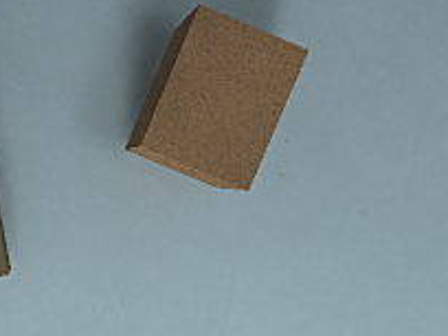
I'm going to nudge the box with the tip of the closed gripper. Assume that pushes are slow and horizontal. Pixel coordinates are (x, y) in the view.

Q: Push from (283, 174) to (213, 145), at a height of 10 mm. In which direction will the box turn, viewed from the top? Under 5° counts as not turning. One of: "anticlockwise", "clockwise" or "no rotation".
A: clockwise
